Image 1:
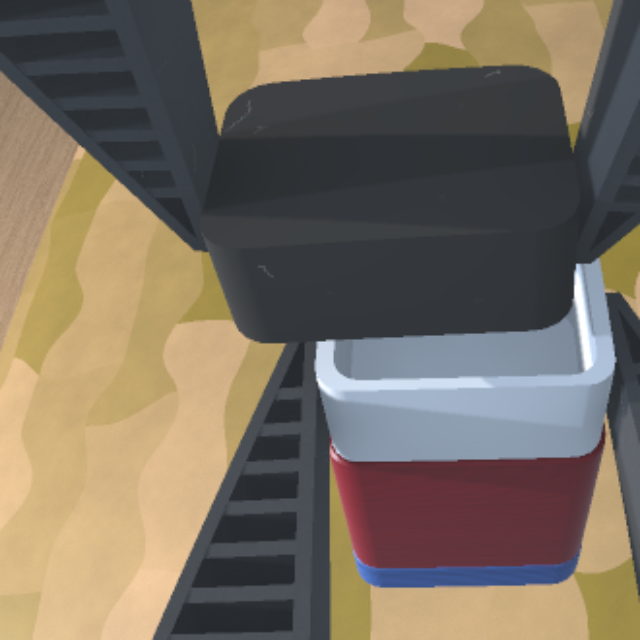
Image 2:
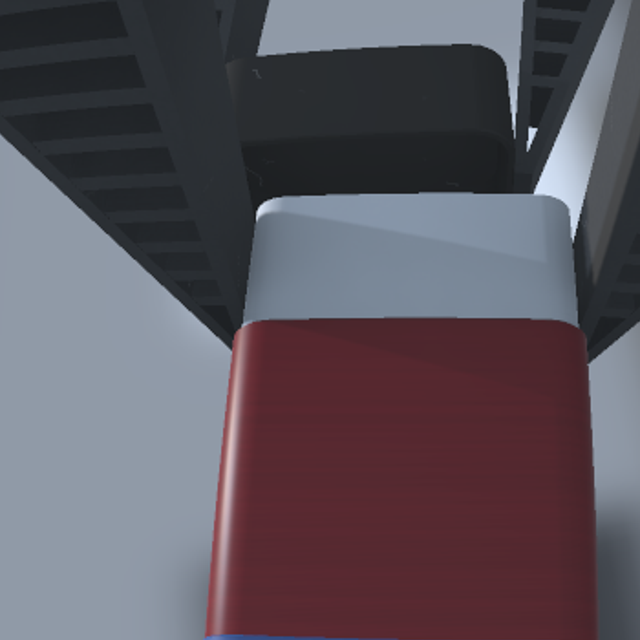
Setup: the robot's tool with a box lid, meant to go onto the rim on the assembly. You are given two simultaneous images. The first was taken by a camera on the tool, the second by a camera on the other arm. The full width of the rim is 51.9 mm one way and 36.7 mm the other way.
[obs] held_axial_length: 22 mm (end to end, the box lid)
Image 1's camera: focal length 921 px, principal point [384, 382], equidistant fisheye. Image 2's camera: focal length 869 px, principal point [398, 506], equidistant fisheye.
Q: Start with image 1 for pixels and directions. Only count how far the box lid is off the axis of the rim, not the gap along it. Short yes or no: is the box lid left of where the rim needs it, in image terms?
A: Yes

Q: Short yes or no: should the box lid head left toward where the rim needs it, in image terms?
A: No

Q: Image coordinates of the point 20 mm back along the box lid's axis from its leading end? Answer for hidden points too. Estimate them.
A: [389, 156]

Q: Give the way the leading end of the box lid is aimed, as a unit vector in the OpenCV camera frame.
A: [0.11, 0.59, 0.80]

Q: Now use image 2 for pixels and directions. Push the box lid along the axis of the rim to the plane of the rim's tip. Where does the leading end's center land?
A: [359, 263]

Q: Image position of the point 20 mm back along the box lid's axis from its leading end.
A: [365, 127]

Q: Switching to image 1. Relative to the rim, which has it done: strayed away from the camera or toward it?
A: away

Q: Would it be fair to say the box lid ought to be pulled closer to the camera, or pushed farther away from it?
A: pulled

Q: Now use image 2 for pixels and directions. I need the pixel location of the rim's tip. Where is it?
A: [415, 256]

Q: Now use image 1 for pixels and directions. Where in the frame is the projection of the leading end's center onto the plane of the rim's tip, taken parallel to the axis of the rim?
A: [407, 297]

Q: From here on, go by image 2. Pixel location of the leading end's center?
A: [363, 204]

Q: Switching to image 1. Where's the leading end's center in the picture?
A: [402, 246]

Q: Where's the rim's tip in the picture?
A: [463, 304]

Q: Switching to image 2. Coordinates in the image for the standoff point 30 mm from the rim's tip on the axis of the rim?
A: [418, 131]

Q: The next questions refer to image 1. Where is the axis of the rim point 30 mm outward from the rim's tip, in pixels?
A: [460, 179]

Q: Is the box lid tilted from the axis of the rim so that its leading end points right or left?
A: right

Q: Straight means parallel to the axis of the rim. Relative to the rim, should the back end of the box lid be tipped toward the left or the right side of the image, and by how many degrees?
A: Toward the right side, 2 degrees

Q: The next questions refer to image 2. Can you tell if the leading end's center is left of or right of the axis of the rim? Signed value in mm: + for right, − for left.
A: -10

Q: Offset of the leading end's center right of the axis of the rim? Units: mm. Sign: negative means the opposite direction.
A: -10

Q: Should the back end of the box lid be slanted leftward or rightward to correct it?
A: It should be slanted rightward.

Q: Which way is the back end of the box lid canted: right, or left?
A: It's canted left.
